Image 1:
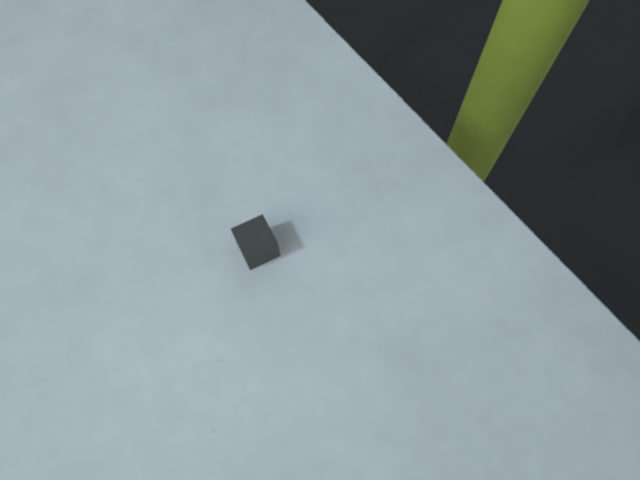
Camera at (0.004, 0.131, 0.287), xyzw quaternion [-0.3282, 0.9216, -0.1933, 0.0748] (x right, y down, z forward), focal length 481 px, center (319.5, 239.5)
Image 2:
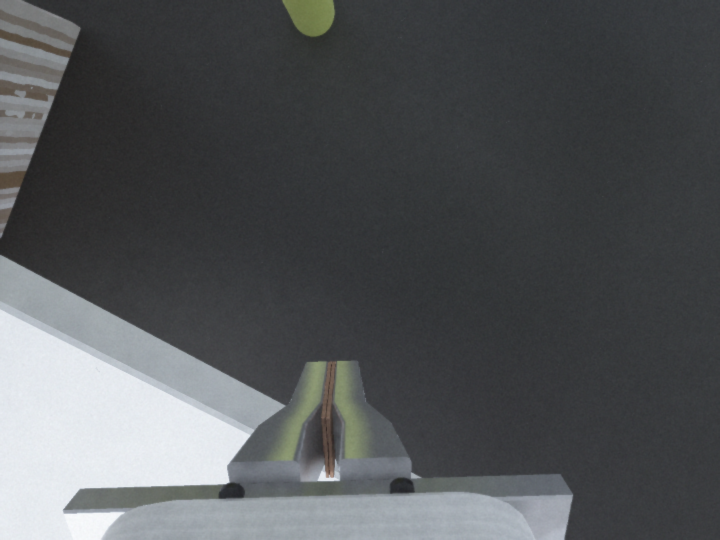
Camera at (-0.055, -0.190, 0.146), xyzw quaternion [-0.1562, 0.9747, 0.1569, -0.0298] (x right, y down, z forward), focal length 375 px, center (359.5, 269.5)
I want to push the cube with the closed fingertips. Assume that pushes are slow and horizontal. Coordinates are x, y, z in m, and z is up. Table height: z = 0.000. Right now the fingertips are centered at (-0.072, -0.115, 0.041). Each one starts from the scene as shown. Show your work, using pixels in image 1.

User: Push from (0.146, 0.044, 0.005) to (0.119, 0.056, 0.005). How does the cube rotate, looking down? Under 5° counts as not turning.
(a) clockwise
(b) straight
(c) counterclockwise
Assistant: Center of mass: (256, 242)
Path: (242, 197) to (261, 232)
Looking along the push, its line passes 0.006 m left of the center of mass.
Pushing on the left turns it clockwise.
Answer: a

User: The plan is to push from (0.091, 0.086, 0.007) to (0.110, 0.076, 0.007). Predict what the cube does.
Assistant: Center of mass: (256, 242)
Path: (261, 292) to (249, 261)
Looking along the push, its line passes 0.008 m left of the center of mass.
Pushing on the left turns it clockwise.
Answer: It slides, and turns clockwise by about 45° (seen from above).

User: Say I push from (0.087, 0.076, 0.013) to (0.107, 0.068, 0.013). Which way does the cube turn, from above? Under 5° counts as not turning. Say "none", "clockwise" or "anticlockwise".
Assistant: Center of mass: (256, 242)
Path: (275, 281) to (261, 251)
The line of the push goes through the center of mass.
That leaves almost no lever to turn it.
Answer: none

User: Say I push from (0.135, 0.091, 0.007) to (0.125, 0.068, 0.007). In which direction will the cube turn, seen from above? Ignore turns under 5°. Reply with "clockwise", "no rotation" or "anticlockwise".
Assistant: Center of mass: (256, 242)
Path: (204, 255) to (240, 239)
Looking along the push, its line passes 0.009 m left of the center of mass.
Pushing on the left turns it clockwise.
Answer: clockwise

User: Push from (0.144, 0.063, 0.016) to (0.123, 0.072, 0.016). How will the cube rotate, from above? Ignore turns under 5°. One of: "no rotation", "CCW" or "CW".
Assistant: Center of mass: (256, 242)
Path: (222, 210) to (236, 239)
Looking along the push, its line passes 0.010 m right of the center of mass.
Pushing on the right turns it counterclockwise.
Answer: CCW
